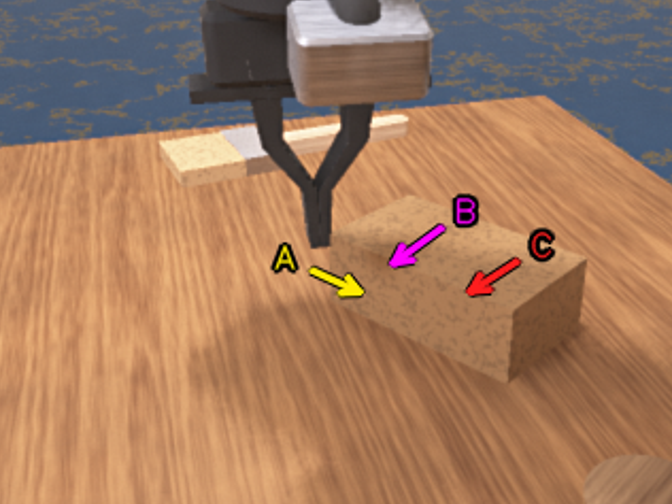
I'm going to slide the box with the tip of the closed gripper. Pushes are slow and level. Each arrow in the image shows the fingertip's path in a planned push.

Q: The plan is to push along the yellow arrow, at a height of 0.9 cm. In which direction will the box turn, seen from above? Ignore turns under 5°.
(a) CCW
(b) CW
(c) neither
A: a
